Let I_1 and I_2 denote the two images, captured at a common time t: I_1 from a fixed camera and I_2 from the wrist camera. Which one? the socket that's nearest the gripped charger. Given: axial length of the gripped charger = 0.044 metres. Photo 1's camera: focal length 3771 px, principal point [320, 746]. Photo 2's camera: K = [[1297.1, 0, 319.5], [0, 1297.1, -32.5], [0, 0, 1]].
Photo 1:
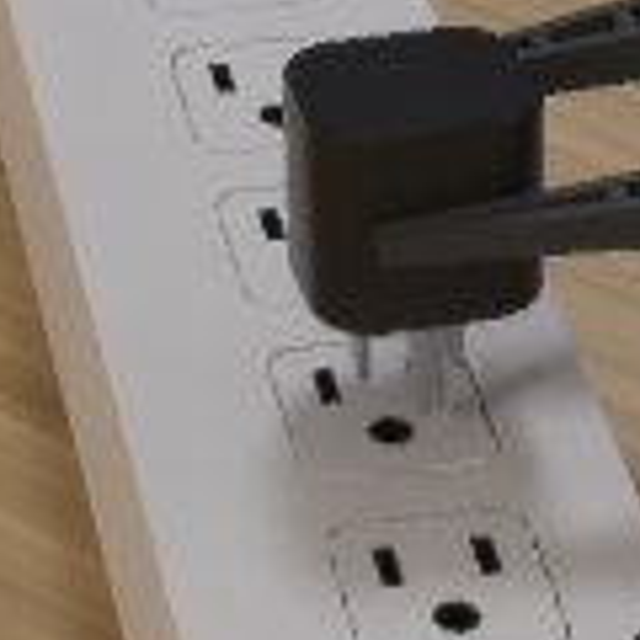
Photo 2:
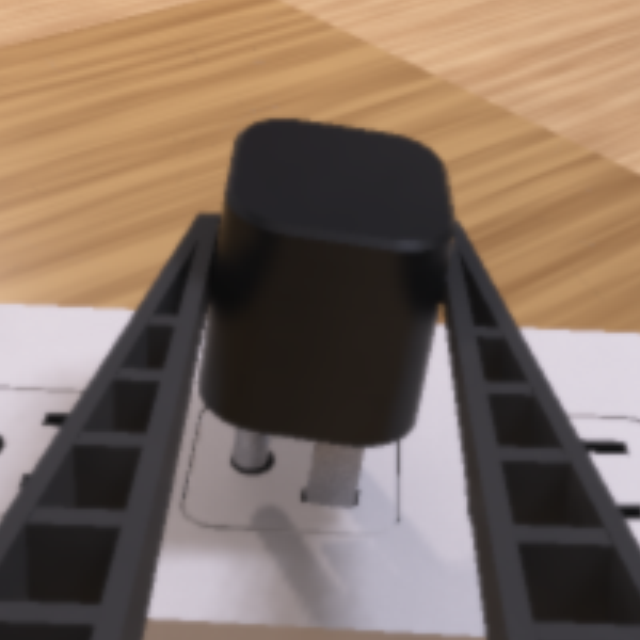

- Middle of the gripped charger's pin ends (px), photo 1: [416, 383]
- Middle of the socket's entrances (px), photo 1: [381, 404]
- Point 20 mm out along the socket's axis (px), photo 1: [386, 280]
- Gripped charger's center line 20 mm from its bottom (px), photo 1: [414, 248]
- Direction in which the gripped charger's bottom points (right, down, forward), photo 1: [0.03, 0.81, 0.59]
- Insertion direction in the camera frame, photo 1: [-0.02, 0.74, 0.68]
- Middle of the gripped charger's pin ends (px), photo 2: [291, 466]
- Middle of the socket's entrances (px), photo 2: [294, 462]
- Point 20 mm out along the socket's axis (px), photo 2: [297, 339]
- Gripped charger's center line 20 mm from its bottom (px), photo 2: [313, 339]
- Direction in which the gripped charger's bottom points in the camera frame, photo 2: [-0.15, 0.94, 0.31]
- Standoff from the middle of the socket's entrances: 3 mm
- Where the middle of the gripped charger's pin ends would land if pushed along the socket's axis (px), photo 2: [291, 484]
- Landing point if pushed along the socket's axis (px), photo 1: [415, 401]

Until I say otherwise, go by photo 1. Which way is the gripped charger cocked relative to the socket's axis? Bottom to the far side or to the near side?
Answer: Near side

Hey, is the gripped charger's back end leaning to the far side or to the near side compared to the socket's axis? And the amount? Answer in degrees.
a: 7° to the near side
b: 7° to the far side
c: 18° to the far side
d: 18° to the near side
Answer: b

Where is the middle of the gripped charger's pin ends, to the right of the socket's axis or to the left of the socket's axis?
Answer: Right

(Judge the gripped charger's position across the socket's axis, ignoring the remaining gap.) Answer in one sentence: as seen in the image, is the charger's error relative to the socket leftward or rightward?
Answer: Its error is rightward.

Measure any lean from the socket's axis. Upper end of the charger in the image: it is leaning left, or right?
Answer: left

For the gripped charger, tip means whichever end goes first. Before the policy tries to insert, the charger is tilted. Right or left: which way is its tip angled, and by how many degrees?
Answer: Right, 3 degrees

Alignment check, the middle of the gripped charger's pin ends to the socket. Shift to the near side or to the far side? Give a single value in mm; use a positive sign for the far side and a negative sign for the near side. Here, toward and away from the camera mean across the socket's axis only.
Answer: -1

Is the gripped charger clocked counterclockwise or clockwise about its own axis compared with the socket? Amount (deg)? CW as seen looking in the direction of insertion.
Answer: Counterclockwise, 1°

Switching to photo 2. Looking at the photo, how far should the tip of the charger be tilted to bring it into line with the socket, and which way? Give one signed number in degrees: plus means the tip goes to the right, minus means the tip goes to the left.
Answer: 7°
